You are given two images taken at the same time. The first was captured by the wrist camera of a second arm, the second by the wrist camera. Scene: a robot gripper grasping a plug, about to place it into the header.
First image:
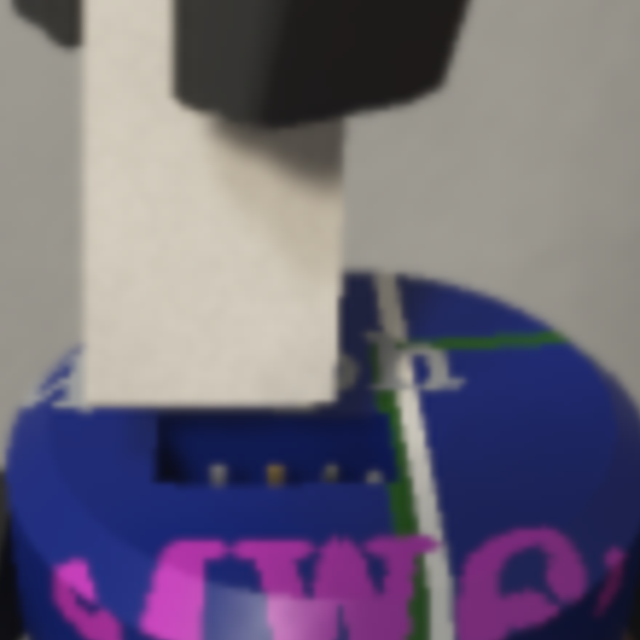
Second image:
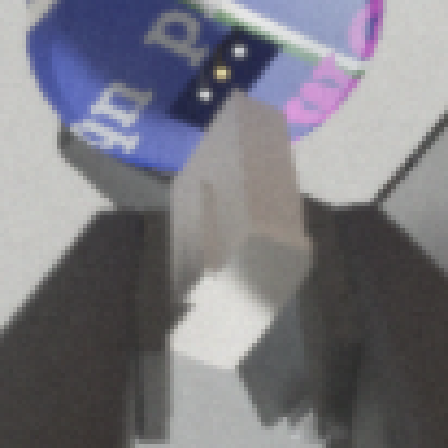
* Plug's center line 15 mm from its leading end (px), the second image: x=235, y=236

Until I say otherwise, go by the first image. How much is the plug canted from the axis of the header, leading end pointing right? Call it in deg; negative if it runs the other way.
-1.3
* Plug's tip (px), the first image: x=206, y=385
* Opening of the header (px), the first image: x=275, y=449

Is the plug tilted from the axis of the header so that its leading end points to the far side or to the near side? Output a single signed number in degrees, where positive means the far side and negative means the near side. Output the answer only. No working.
-9.0

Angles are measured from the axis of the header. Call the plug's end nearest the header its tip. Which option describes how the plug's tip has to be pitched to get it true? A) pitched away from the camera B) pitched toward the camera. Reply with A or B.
A
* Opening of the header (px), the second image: x=224, y=81

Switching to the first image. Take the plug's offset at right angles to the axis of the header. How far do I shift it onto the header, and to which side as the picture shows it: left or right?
3 mm to the right
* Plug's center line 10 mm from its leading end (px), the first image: x=209, y=205
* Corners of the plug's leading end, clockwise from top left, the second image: x=234, y=87, x=285, y=109, x=222, y=201, x=172, y=180
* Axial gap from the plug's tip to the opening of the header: 6 mm
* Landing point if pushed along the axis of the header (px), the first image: x=208, y=469

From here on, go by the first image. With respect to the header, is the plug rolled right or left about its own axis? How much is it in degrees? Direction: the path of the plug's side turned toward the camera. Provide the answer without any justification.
Right, 4.5°

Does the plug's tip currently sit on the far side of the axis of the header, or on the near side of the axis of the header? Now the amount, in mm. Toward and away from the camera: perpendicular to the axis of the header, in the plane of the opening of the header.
Near side, 2 mm

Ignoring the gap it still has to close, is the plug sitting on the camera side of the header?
Yes
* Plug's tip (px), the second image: x=228, y=146
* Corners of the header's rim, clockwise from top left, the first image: x=158, y=416, x=389, y=413, x=399, y=481, x=152, y=483
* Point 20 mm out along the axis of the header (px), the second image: x=261, y=209
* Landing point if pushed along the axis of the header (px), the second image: x=219, y=112

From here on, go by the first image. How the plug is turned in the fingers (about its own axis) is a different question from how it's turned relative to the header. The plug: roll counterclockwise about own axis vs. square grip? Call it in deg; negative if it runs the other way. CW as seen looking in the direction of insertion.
-28.4

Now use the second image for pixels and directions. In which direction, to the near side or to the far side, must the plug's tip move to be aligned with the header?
Near side
